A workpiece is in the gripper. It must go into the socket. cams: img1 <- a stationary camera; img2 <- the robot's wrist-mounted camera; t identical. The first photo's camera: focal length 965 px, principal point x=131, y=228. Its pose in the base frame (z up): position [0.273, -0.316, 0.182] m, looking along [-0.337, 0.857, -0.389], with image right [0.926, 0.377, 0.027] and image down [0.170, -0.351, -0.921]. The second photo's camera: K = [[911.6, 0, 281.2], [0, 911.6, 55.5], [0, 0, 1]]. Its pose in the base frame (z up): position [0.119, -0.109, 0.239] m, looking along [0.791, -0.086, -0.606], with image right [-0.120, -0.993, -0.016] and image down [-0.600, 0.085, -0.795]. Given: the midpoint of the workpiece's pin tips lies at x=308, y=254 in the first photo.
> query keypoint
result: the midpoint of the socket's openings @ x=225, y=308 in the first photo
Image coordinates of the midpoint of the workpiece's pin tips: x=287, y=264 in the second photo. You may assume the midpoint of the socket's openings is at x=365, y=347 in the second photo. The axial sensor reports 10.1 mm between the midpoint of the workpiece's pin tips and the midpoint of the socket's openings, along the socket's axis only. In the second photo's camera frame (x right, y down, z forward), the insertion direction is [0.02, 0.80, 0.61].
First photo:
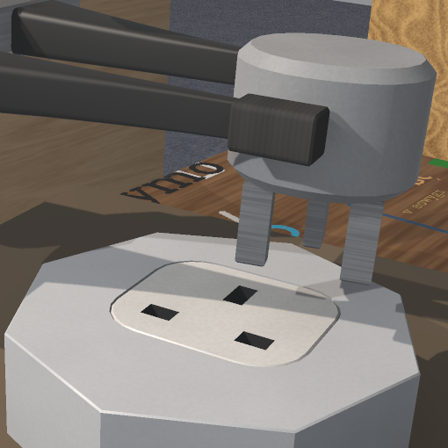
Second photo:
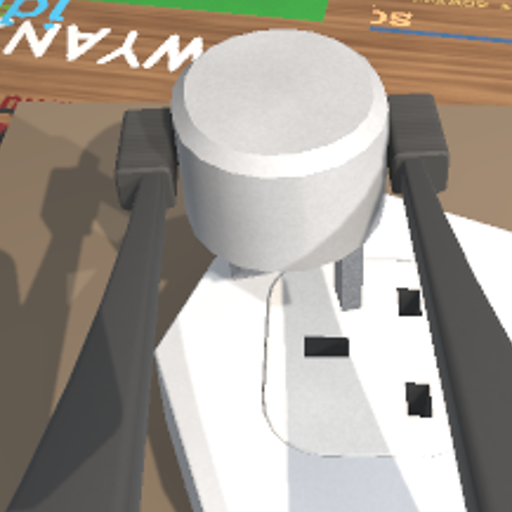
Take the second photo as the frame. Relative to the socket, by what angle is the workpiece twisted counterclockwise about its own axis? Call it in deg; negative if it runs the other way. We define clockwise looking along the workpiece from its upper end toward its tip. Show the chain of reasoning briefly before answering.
Across its tip, its midline runs from x=230, y=274 to x=343, y=253
Matched to the socket, that would run from x=230, y=264 to x=345, y=264
So it's rolled about 13° counterclockwise
Answer: +13
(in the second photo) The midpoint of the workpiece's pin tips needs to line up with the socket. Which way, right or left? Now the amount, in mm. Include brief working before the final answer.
Tip at x=287, y=264, socket at x=365, y=347
Gap along the axis ≈ 10.1 mm
Pushed straight in, it lands at x=288, y=296
Its miss has a component of 77.7 px left
Scale that way ≈ 4.99 px/mm
Offset = 77.7 / 4.99 = 15.6 mm
Answer: right, 15.6 mm
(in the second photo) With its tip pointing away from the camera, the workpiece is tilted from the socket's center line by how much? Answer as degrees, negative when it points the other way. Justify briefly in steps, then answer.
Tip at x=287, y=264
30 mm back along its center line: x=281, y=152
If it were straight, that would be at x=285, y=154
The difference has a component of 2.1 px away from the camera
At about 3.85 px/mm, that's 2.1 / 3.85 = 0.5 mm
Its upper end leans asin(0.5 / 30) = 1° that way, so its tip points towards the camera
Answer: -1
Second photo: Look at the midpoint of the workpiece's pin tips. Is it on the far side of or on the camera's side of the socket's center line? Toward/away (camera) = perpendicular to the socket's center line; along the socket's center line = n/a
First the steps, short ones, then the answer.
The second photo: tip at x=287, y=264, socket at x=365, y=347
The first photo: tip at x=308, y=254, socket at x=225, y=308
Let g be the gap along the axis, d the offset away from the second photo's camera, and s the offset to the right in the second photo
s ≈ -15.6 mm
In the second photo it looks 14.4 mm out along the axis: 0.58 g + 0.82 d + 0.06 s = 14.4
In the first photo it looks 13.2 mm out along the axis: 0.89 g - 0.2 d - 0.42 s = 13.2
Solving: g = 10.1 mm, d = 11.6 mm
Answer: far side
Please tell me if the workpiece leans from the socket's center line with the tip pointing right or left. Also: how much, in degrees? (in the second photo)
right, 2 deg
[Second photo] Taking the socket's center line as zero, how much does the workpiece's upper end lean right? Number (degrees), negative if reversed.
-2
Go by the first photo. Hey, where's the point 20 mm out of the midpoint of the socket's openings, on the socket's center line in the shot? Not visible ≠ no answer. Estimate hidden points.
x=232, y=222
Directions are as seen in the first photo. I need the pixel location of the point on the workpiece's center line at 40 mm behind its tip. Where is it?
x=333, y=74
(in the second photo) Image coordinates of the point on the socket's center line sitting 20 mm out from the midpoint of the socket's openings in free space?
x=369, y=281
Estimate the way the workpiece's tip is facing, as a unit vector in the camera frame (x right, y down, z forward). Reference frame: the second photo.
[0.04, 0.81, 0.59]
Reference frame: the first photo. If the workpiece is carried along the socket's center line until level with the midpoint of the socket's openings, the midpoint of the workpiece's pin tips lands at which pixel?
x=304, y=295
